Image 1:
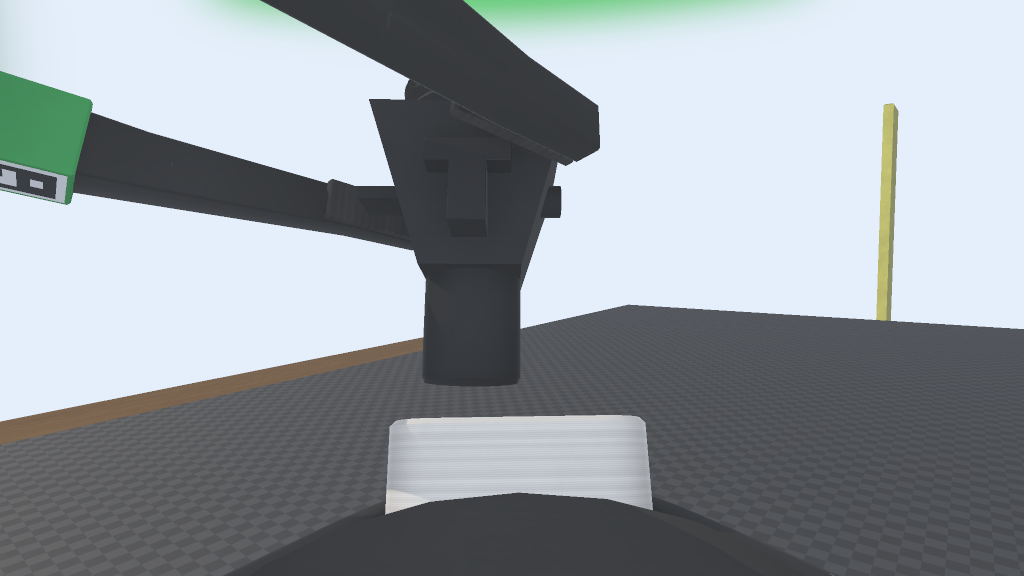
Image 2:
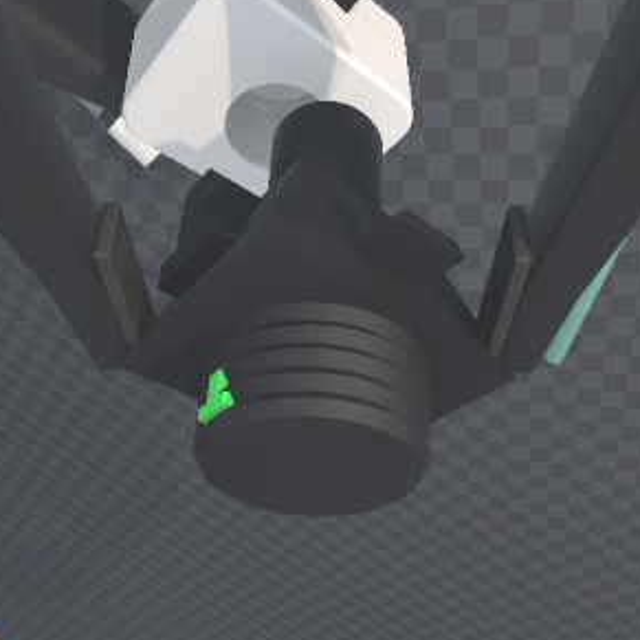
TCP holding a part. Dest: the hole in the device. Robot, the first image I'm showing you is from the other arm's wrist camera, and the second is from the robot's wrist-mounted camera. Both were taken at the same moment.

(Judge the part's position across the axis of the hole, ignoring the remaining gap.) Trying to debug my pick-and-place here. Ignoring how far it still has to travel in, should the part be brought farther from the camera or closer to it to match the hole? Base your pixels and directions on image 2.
Farther
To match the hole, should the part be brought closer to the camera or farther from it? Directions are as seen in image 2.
Farther
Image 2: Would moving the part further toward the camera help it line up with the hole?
No
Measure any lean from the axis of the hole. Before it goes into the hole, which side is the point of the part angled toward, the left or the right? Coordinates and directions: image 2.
It's angled toward the right.
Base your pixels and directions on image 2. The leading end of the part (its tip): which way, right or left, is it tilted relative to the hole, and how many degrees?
Right, 3.2°
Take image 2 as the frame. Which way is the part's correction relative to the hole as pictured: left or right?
Left
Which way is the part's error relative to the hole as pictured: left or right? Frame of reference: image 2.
Right
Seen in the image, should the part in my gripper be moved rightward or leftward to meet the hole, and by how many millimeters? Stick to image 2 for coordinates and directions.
Leftward, 9.5 mm
